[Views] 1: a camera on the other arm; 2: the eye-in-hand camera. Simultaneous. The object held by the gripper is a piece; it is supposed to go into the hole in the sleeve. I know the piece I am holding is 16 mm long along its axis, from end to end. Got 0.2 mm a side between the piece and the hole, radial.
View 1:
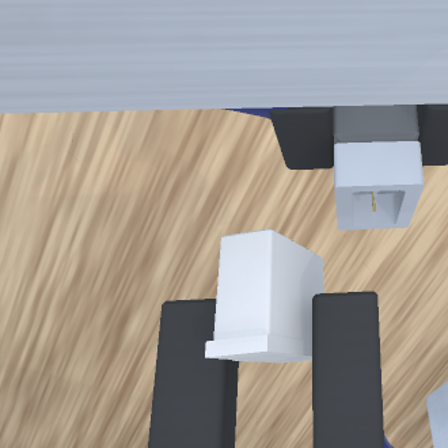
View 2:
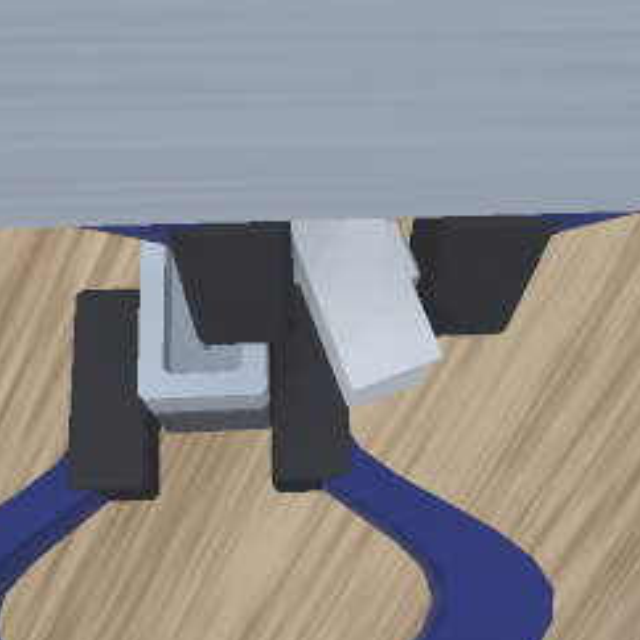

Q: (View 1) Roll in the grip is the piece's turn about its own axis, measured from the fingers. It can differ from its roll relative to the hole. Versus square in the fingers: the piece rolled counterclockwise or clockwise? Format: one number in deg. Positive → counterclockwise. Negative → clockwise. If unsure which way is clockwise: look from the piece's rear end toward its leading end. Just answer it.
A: 18.6
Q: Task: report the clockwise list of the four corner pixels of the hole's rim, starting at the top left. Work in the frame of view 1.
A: [351, 192], [406, 190], [395, 224], [351, 226]
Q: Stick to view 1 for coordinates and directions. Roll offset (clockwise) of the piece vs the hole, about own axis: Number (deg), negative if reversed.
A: -18.6
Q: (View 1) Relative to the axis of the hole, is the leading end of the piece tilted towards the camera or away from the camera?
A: away
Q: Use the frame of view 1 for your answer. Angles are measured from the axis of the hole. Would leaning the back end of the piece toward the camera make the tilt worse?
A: Yes
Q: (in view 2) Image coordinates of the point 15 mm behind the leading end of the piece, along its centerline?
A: [353, 269]
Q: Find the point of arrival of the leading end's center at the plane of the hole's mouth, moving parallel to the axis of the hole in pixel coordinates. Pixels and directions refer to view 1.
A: [278, 203]
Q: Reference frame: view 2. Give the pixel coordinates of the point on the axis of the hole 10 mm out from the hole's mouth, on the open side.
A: [193, 255]
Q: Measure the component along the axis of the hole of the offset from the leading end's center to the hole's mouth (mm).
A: 7.6 mm
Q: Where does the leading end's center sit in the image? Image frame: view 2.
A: [350, 310]
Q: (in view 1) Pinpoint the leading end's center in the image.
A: [276, 247]
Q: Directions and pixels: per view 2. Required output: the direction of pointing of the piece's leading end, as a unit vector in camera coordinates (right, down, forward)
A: [-0.06, 0.31, 0.95]
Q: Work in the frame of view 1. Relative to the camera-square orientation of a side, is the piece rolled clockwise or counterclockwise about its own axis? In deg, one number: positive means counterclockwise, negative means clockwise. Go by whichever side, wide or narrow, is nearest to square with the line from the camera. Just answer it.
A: 26.2
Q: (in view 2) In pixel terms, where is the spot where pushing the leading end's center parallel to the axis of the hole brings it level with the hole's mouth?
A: [348, 328]
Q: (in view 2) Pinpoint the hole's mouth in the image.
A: [202, 284]
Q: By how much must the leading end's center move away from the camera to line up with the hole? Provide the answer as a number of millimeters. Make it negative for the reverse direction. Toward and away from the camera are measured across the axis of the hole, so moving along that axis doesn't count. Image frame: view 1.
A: 5.6
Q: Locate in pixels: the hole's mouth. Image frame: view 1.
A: [376, 210]
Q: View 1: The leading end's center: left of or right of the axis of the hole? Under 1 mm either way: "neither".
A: left
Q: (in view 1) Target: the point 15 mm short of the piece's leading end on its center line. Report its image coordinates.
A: [274, 347]
